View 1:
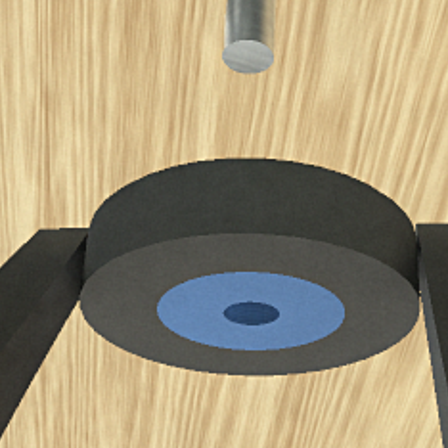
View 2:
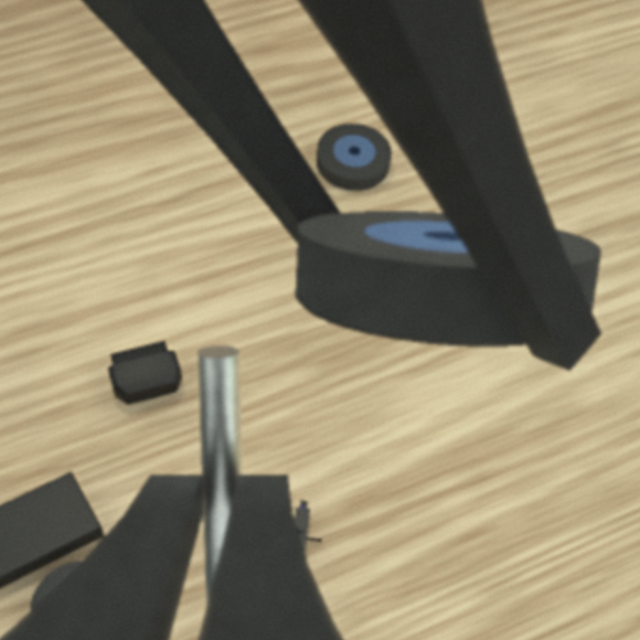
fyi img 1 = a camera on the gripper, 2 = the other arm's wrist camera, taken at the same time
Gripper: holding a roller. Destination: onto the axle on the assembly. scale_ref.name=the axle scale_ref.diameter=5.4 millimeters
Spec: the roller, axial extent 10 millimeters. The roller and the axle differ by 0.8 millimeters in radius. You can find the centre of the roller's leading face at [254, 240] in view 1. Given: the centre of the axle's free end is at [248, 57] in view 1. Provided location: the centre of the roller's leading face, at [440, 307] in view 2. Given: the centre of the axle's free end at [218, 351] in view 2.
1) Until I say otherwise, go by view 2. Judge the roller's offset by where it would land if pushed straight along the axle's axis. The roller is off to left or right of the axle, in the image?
Right

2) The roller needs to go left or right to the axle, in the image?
Left

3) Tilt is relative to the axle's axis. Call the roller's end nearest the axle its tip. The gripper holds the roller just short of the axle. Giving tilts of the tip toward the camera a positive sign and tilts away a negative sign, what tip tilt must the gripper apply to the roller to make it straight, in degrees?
-2°

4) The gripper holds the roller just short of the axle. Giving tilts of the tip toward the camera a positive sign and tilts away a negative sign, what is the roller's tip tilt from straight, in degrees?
+2°

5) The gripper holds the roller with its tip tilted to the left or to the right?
The tip is tilted to the left.

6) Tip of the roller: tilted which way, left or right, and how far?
3° to the left

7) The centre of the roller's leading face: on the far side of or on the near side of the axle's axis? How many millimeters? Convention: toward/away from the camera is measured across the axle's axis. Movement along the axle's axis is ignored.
Far side, 18 mm
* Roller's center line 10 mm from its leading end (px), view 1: [251, 312]
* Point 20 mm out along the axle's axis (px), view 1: [238, 219]
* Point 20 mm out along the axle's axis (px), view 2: [214, 194]
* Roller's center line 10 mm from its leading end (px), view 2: [447, 237]
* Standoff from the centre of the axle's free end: 1 mm
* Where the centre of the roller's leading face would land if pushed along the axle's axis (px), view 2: [440, 315]
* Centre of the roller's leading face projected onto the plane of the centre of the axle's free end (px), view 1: [254, 232]

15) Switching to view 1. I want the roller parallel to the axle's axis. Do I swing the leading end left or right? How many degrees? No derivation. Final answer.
0°

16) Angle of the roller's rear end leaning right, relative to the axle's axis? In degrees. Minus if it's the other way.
0
